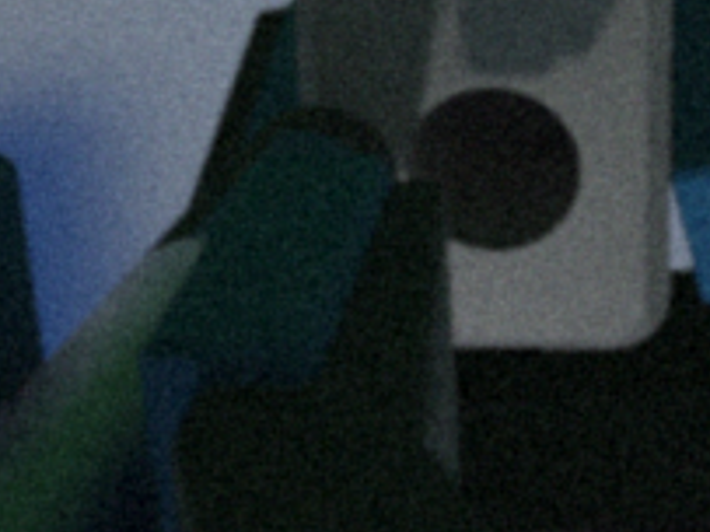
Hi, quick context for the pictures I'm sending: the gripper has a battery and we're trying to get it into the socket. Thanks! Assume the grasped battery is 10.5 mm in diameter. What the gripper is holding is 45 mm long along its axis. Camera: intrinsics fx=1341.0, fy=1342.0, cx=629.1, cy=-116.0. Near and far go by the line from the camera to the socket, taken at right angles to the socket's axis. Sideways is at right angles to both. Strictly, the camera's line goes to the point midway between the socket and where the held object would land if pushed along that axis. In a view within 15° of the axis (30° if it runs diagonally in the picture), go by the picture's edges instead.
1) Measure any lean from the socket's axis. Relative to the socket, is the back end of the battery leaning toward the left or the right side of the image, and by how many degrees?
Toward the left side, 3 degrees
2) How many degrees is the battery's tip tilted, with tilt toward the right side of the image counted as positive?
3°
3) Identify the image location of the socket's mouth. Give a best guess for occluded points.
(492, 170)
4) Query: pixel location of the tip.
(322, 177)
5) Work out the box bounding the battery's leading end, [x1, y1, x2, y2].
[248, 105, 397, 247]
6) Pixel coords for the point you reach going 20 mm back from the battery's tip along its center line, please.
(211, 331)
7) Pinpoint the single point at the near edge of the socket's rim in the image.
(526, 93)
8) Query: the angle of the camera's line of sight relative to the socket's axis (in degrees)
26
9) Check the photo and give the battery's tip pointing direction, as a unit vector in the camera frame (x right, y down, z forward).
[0.07, -0.19, 0.98]
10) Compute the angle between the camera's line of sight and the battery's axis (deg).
28
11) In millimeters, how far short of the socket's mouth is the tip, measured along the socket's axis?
3.0 mm
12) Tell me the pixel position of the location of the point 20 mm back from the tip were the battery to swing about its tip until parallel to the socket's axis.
(229, 343)
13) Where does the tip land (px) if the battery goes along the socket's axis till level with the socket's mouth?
(333, 158)
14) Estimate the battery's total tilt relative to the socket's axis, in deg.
3
